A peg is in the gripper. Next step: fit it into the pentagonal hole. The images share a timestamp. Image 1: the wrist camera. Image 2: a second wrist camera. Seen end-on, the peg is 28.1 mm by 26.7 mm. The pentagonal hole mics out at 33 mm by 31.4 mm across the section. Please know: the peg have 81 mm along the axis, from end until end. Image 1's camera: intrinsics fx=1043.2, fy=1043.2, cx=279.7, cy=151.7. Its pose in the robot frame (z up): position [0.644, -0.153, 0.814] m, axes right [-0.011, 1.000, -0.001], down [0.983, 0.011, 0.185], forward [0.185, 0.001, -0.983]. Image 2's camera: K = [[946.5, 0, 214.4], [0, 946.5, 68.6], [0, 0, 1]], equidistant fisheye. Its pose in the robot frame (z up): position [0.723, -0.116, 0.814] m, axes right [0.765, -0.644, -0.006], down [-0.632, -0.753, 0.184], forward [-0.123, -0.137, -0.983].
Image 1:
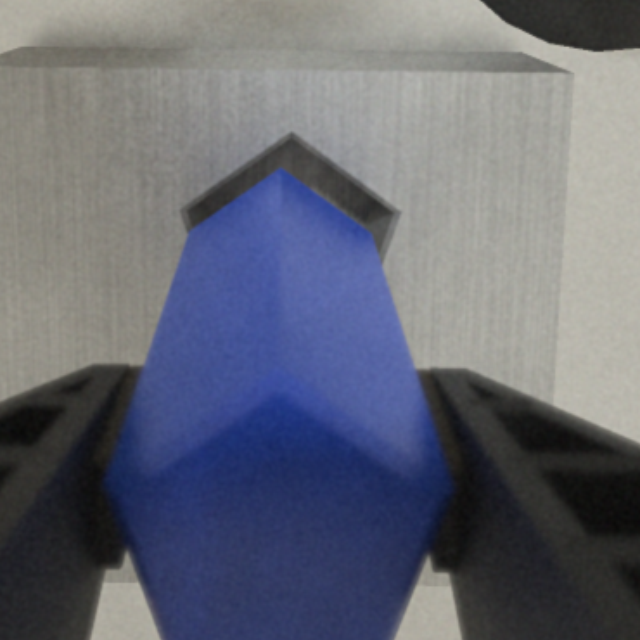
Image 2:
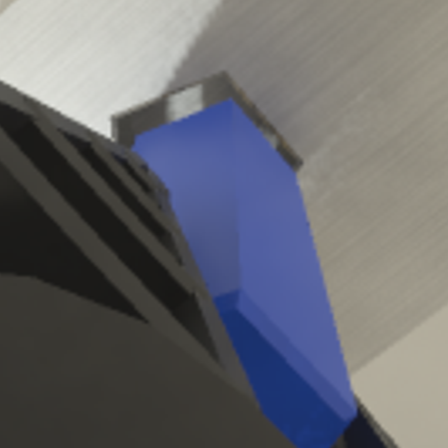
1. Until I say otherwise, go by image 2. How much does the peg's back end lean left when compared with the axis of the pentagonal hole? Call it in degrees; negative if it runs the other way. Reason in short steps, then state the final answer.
Tip at [210, 177]
30 mm back along its center line: [208, 239]
If it were straight, that would be at [208, 239]
The difference has a component of 0.0 px right
At about 6.99 px/mm, that's 0.0 / 6.99 = 0.0 mm
Its back end leans asin(0.0 / 30) = 0° that way
Answer: 0
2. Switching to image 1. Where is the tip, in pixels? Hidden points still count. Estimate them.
[279, 258]
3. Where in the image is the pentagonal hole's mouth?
[290, 245]
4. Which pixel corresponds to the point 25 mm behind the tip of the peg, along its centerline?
[279, 312]
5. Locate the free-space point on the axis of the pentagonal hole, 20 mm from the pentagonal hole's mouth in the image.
[291, 284]
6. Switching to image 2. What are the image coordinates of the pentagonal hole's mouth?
[199, 169]
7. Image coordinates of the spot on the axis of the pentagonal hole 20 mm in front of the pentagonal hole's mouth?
[196, 206]
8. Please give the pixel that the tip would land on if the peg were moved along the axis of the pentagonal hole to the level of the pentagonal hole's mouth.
[210, 172]
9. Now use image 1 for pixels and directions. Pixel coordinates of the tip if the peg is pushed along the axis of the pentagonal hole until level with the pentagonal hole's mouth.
[279, 253]
